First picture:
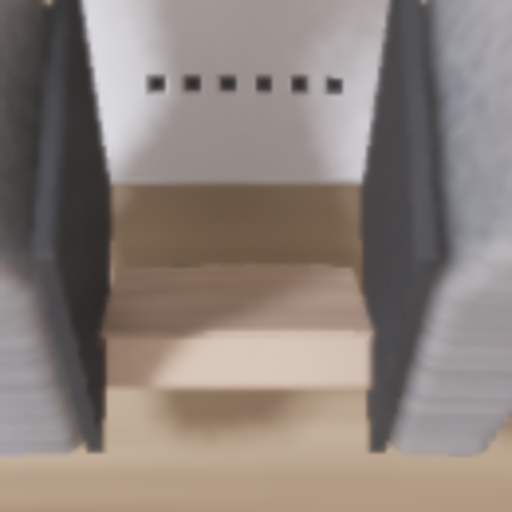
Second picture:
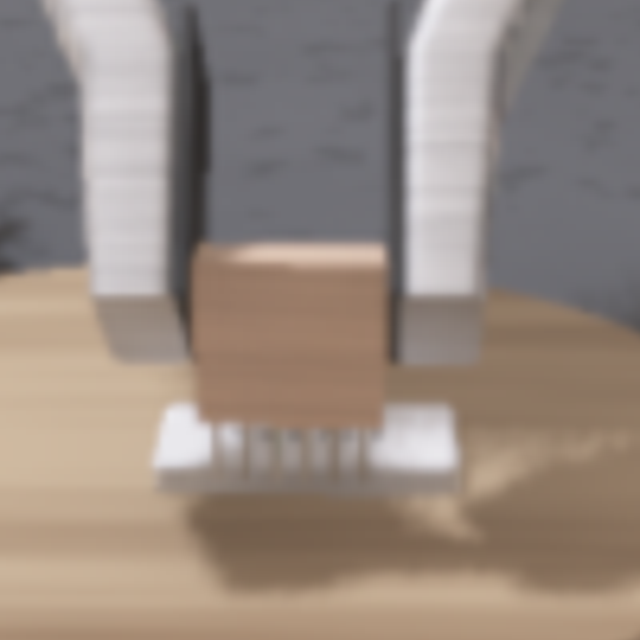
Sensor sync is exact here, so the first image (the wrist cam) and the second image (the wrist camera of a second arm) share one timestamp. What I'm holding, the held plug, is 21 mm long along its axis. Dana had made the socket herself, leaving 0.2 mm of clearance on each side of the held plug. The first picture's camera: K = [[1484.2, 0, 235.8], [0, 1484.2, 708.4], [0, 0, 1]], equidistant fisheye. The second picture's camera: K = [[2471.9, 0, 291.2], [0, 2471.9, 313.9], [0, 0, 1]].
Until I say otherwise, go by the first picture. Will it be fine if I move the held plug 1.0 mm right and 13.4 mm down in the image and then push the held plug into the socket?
No. That move goes the wrong way. Tilt the held plug's rear end 4° up in the image, pivoting on its tip. Shift the held plug 1.0 mm right and 13.4 mm up in the image. Then push it straight in.
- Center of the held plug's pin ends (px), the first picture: (232, 268)
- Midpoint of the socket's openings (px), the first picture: (245, 85)
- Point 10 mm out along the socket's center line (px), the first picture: (246, 96)
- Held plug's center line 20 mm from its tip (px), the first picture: (237, 353)
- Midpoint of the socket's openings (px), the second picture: (307, 433)
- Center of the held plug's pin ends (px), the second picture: (290, 480)
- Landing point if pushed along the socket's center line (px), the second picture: (290, 492)
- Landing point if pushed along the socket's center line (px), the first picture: (232, 265)
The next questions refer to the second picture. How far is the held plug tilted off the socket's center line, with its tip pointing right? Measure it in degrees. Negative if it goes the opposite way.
-1
